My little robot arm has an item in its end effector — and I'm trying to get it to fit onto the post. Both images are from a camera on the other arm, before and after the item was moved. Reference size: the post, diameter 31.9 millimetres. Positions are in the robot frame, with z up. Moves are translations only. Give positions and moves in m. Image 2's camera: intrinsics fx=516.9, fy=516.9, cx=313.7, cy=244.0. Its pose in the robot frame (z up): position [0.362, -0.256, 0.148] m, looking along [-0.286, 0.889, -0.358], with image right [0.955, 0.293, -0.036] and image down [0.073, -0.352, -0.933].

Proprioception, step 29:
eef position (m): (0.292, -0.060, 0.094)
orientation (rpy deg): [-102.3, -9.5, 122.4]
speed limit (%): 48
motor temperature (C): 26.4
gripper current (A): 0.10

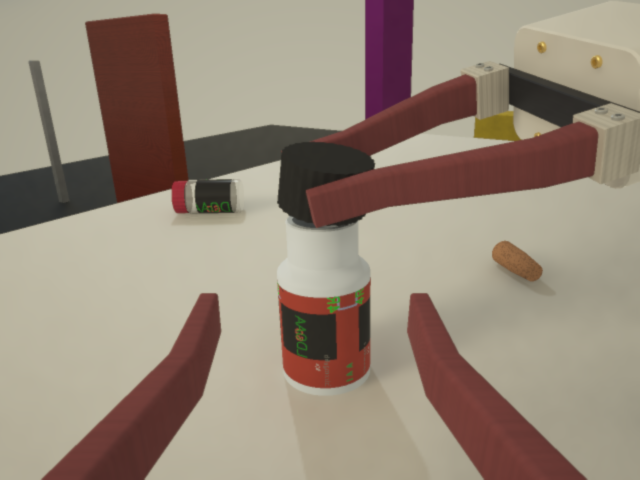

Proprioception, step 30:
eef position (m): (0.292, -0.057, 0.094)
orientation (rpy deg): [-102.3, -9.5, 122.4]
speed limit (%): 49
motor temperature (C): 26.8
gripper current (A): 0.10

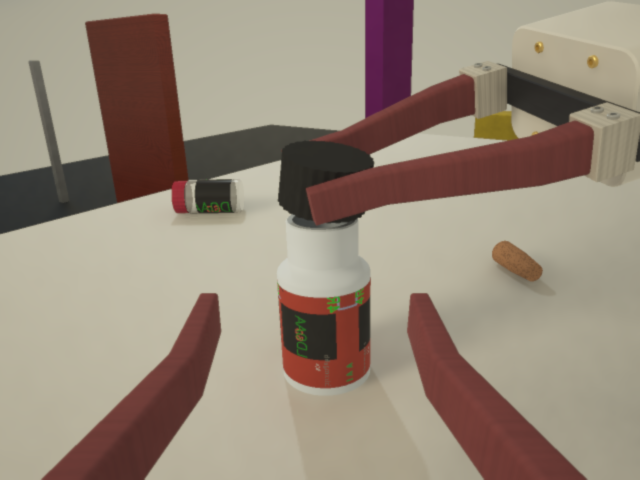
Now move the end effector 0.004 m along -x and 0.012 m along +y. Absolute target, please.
(0.288, -0.045, 0.094)
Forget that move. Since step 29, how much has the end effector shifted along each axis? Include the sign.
(0.000, 0.003, 0.000)
